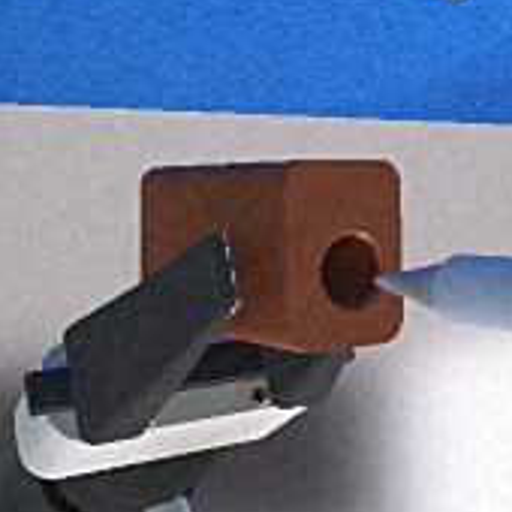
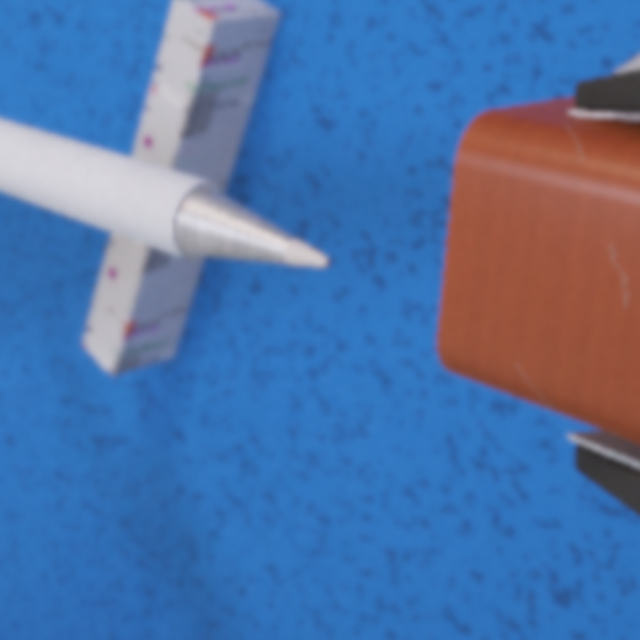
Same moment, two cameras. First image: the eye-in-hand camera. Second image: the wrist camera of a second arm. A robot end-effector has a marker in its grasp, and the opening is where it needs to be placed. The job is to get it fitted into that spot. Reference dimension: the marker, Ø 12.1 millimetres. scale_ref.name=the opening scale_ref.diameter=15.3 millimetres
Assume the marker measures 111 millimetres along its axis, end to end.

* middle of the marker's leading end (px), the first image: (377, 280)
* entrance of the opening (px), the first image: (352, 270)
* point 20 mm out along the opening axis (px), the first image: (410, 276)
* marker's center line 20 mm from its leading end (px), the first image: (446, 288)
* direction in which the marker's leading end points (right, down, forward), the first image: [-0.57, 0.05, 0.82]
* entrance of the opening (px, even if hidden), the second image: (523, 214)
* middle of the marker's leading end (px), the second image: (327, 263)
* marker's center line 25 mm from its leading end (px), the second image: (194, 218)
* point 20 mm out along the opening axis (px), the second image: (380, 177)
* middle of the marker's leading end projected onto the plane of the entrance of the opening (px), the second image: (513, 325)
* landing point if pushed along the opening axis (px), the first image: (298, 272)
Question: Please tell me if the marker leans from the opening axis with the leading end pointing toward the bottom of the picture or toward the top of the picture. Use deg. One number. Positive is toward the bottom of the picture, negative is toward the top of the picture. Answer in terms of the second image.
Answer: 0
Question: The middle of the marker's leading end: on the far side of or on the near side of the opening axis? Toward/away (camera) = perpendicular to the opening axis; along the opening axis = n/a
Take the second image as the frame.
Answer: far side
